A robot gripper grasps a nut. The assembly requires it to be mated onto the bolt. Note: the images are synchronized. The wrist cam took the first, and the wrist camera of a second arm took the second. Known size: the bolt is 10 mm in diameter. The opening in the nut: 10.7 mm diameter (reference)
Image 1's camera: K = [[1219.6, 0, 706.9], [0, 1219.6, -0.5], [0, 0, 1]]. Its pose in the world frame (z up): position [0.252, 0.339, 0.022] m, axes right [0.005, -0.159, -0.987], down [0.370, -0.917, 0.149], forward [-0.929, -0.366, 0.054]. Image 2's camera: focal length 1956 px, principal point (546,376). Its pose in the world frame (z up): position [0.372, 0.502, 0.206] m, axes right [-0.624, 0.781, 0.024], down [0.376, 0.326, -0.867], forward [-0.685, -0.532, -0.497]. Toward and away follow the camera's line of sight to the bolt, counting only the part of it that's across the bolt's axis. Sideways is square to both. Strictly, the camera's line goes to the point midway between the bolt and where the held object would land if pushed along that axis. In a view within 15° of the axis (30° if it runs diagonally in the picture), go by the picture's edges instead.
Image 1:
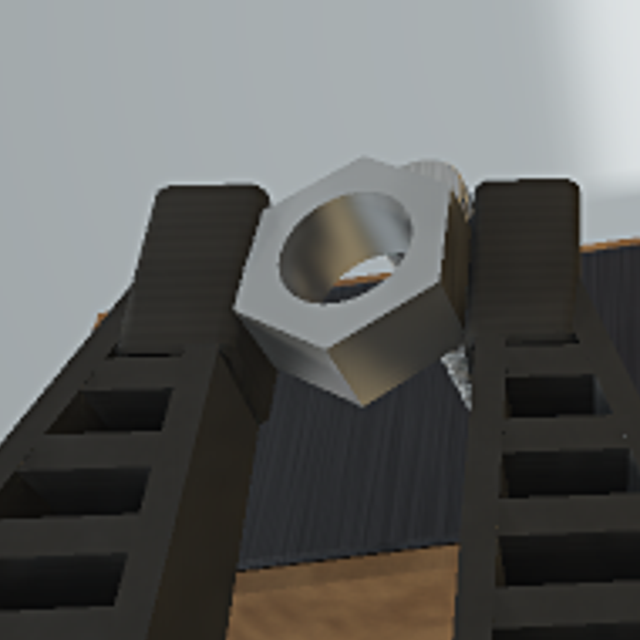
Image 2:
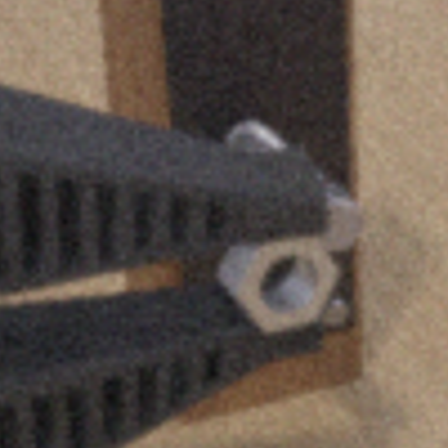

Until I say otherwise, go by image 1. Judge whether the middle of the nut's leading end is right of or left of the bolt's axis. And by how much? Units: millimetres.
Left, 6.9 mm
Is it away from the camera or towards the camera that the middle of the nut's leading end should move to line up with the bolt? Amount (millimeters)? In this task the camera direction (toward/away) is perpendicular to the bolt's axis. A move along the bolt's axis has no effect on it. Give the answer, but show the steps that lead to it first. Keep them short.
Image 1: leading end at (381,306), bolt at (414,196)
Image 2: leading end at (268,263), bolt at (340,227)
Let g be the gap along the axis, d the offset away from image 1's camera, and s the offset to the right in image 1
s ≈ -6.9 mm
In image 1 it looks -6.9 mm out along the axis: 0.69 g + 0.72 d + 0.03 s = -6.9
In image 2 it looks 12.6 mm across the axis (down is positive): -0.97 d + 0.23 s = 12.6
Solving: g = 5.6 mm, d = -14.6 mm
So: Away, 14.6 mm
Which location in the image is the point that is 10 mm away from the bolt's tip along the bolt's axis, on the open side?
(380,128)
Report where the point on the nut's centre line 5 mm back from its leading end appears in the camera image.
(360,271)
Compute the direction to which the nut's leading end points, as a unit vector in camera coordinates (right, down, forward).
[0.15, 0.73, 0.67]
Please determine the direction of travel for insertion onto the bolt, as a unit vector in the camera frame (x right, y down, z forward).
[0.15, 0.73, 0.67]
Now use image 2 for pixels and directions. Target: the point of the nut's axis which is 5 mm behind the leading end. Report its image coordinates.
(280,275)
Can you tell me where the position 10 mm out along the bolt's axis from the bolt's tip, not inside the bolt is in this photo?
(365,249)
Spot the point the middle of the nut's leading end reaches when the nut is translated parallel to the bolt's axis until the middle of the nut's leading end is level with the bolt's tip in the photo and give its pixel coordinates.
(254,250)
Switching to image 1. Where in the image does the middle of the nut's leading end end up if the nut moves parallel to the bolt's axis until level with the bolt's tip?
(401,342)
